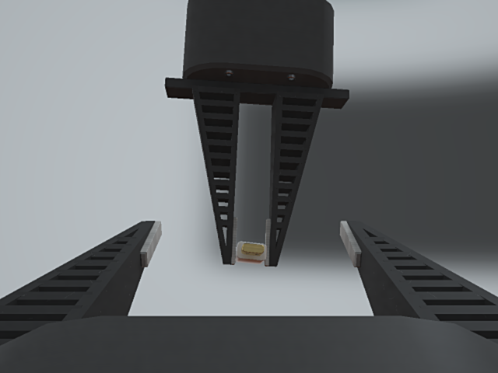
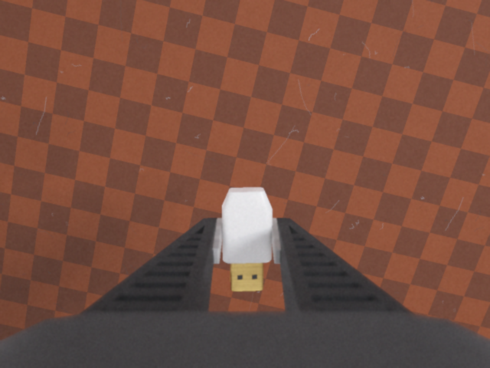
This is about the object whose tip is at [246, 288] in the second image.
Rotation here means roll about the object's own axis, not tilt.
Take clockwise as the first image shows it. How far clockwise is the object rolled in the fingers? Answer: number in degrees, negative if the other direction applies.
4
